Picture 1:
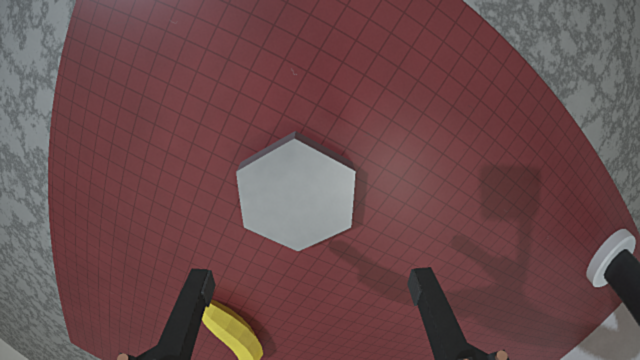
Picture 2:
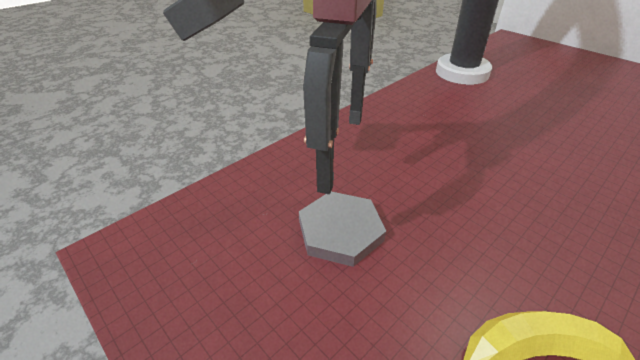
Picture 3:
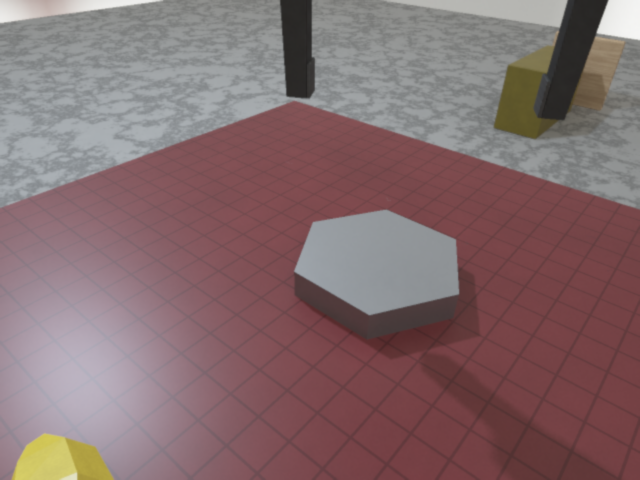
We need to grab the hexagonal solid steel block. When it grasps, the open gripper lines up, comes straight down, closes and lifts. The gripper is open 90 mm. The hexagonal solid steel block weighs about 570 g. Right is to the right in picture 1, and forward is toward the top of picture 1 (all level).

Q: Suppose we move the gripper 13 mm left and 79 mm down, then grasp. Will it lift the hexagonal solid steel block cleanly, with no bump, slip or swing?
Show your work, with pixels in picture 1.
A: Open fingertips: (225, 191) and (359, 191)
Their height above the table: 11 mm
Way in: clear.
The fingers overlap it by 4 mm from their tips.
Width at the pads: 74 mm
Once gripped, the pads press on it head-on.
Weight: about 570 g
Center of mass: (296, 195), 5 mm horizontally from the middle of where it's gripped
The pads can hold that.
Answer: Yes

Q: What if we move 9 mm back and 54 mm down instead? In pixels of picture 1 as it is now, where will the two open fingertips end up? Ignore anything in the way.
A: (238, 225) and (384, 224)

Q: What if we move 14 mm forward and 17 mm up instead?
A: (196, 282) and (426, 281)

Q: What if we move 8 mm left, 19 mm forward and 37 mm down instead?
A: (211, 201) and (382, 201)

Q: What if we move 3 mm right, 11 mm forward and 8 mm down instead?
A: (219, 247) and (415, 246)

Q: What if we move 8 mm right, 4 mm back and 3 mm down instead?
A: (233, 280) and (422, 277)

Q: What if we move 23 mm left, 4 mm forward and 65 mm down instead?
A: (204, 198) and (346, 198)

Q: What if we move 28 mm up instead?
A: (198, 326) and (425, 325)

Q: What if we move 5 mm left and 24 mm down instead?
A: (216, 244) and (388, 244)
